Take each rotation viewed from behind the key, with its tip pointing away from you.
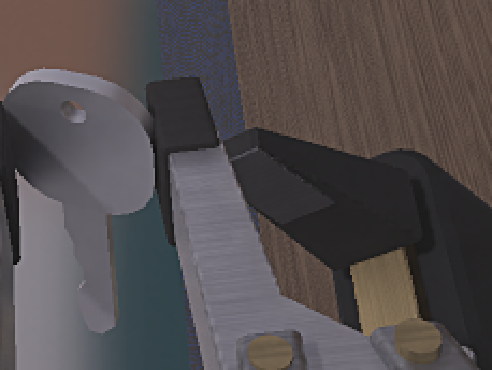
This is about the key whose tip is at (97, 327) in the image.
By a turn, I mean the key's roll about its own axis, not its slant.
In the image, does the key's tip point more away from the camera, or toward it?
Away
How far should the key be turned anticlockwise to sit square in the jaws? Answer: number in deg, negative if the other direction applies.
27
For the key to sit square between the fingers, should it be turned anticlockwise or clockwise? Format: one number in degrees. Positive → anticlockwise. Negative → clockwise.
27
